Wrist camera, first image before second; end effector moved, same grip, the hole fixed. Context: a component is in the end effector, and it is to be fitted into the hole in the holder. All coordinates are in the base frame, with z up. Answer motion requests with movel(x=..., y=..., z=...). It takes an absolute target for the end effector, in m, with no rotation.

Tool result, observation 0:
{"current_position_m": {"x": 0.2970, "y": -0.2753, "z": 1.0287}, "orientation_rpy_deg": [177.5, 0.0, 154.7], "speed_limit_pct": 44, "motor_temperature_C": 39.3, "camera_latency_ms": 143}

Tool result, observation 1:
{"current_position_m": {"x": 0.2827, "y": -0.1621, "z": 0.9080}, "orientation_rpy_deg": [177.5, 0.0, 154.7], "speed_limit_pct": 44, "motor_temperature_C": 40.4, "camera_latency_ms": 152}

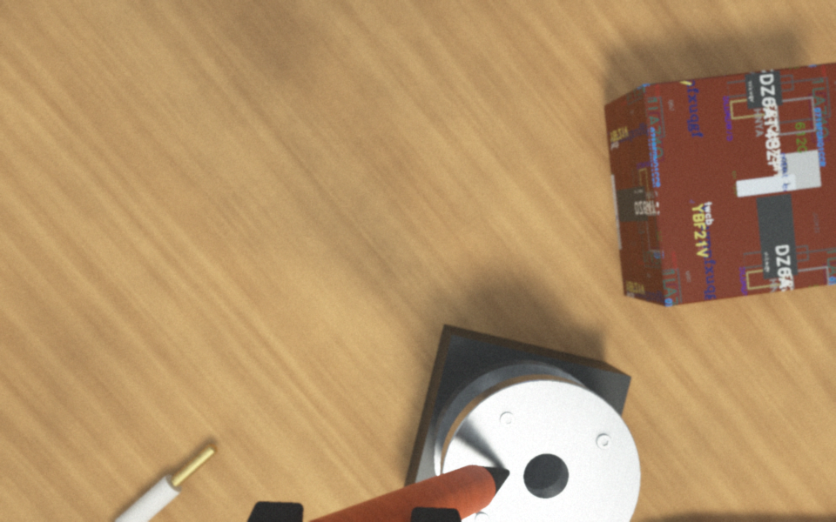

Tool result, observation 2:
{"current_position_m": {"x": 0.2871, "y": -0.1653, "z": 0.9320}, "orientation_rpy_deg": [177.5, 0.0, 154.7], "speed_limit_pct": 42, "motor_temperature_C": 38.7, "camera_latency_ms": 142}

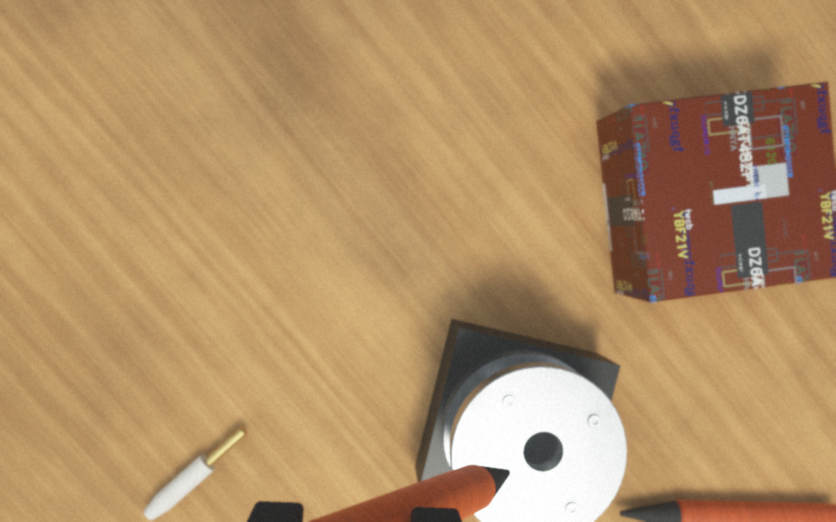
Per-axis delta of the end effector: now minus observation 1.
{"x": 0.0044, "y": -0.0032, "z": 0.0240}

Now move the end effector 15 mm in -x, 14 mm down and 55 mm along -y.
movel(x=0.2721, y=-0.2203, z=0.9180)

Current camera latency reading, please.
142 ms
